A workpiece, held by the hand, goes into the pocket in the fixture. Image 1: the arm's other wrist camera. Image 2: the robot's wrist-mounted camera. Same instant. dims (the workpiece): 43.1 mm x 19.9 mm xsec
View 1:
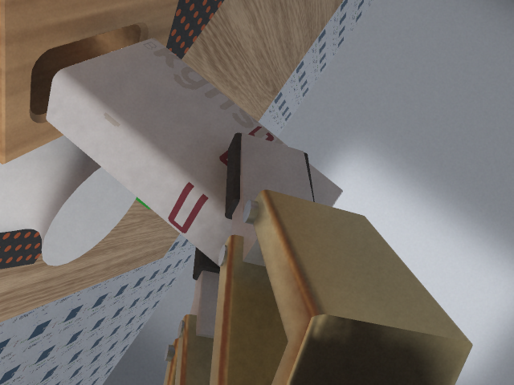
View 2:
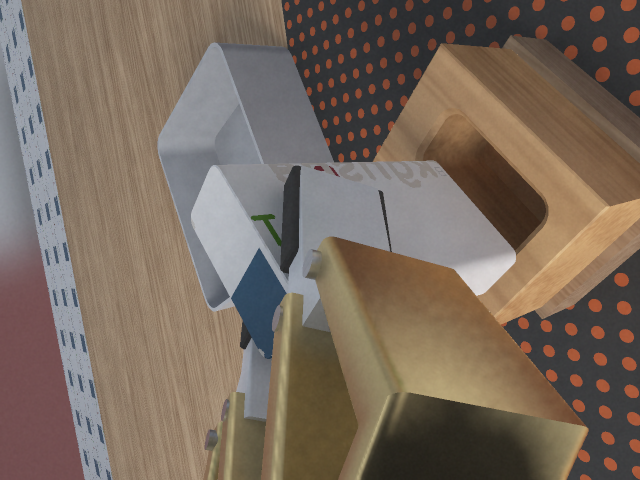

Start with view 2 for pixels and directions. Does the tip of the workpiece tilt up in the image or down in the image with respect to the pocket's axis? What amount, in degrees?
3 deg down
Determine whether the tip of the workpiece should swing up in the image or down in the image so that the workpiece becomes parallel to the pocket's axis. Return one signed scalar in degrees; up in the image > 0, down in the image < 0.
3
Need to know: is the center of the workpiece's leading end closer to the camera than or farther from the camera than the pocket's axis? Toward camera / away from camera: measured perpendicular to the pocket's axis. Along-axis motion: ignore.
farther
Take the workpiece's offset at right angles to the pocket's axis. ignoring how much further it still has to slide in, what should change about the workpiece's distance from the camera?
make it closer
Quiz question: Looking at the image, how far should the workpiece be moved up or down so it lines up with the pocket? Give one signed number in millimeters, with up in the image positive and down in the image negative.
+12.0 mm
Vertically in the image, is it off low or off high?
Low
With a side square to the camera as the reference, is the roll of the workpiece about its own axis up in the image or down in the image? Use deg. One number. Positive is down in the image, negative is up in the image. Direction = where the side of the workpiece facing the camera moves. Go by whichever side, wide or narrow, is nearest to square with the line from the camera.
-36
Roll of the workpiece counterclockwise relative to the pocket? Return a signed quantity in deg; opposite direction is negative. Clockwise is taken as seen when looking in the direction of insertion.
0
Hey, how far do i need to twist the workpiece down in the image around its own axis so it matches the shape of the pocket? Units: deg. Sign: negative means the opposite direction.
0
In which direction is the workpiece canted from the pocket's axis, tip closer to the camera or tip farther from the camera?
farther
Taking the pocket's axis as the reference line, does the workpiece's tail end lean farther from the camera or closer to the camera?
closer
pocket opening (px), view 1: [94, 70]
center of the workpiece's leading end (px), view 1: [104, 76]
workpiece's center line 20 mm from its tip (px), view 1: [152, 116]
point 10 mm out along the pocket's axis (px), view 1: [116, 86]
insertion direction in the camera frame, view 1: [-0.80, -0.58, 0.13]
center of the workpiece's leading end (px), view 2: [455, 225]
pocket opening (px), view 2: [474, 183]
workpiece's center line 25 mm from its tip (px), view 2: [403, 233]
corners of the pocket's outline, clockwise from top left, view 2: [450, 106], [550, 210], [500, 263], [414, 162]
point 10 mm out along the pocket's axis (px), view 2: [455, 187]
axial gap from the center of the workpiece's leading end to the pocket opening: 11.6 mm
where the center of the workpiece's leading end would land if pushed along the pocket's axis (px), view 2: [477, 220]
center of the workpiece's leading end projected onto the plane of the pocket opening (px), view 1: [77, 56]
